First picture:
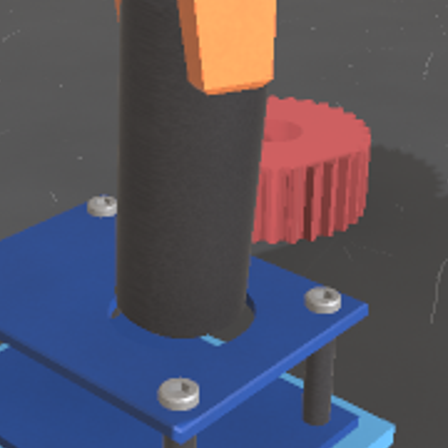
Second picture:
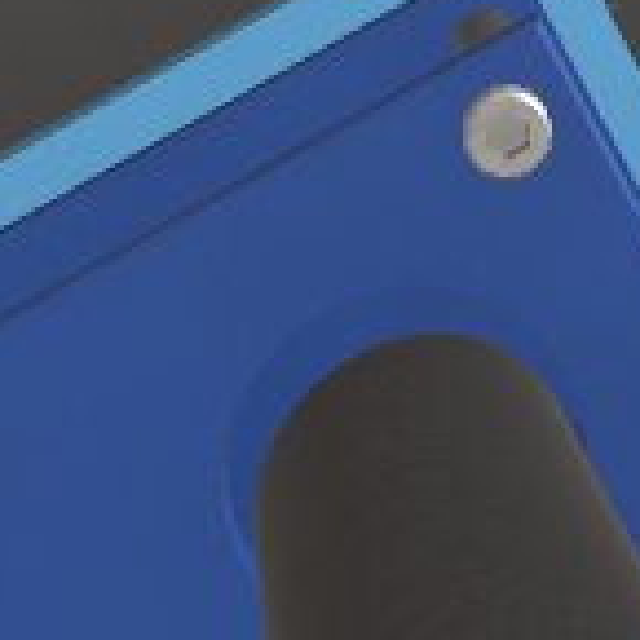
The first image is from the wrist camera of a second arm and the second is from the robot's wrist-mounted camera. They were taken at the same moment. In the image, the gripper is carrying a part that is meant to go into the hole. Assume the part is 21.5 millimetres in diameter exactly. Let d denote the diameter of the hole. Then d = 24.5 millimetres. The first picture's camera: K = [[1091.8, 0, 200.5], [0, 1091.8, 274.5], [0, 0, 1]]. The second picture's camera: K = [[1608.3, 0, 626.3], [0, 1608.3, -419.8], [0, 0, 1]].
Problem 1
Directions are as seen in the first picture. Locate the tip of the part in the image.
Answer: (179, 304)

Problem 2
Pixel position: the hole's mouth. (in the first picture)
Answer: (182, 309)

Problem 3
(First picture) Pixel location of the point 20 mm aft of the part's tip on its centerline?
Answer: (186, 202)

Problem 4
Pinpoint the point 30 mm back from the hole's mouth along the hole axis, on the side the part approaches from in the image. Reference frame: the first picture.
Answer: (179, 142)

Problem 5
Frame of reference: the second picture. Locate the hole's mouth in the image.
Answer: (406, 466)

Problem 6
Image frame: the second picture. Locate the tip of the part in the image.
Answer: (413, 484)

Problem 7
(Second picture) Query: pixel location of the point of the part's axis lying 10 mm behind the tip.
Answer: (438, 565)

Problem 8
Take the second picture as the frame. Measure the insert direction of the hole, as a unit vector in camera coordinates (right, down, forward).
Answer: [-0.15, 0.02, 0.99]

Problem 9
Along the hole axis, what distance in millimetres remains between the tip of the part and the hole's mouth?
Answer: 1.3 mm

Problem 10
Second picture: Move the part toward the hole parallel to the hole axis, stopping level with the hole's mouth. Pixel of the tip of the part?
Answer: (412, 474)

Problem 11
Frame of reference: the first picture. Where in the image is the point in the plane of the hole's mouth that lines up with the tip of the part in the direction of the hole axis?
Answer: (180, 311)

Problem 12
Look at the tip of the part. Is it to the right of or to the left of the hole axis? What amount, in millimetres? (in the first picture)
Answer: Left, 0.4 mm

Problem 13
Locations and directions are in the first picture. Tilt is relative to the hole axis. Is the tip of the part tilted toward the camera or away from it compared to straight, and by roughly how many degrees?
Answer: Away from the camera, 6.8°

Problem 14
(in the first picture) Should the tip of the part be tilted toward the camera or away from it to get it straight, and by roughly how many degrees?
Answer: Toward the camera, 6.8°

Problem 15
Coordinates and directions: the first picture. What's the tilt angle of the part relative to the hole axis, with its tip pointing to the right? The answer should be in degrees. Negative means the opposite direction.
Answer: -3.5
